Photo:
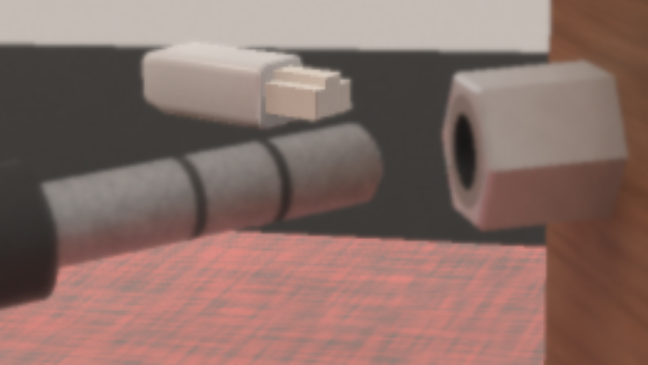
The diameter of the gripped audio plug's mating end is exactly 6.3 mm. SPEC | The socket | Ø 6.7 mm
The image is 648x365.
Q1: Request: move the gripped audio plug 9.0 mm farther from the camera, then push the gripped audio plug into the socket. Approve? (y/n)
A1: No. Swing the gripped audio plug's tail end 5° up in the image and 18° farther from the camera, pivoting on its tip. Then make that move, and push it straight in.
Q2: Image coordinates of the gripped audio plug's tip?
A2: [366, 161]
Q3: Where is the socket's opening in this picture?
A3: [465, 151]
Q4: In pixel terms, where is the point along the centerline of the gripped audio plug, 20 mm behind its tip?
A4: [147, 206]
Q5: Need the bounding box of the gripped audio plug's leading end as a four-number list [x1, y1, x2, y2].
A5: [351, 133, 382, 188]
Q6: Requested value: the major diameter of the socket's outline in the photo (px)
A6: 78
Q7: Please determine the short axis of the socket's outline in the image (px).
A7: 23
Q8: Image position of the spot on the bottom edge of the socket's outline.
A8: [468, 190]
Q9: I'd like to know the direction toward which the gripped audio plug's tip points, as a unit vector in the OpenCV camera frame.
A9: [0.88, -0.23, 0.42]
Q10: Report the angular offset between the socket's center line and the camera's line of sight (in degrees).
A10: 73
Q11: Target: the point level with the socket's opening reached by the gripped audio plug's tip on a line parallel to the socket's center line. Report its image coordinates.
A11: [497, 147]
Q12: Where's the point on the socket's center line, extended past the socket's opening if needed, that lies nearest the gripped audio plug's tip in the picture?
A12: [340, 164]
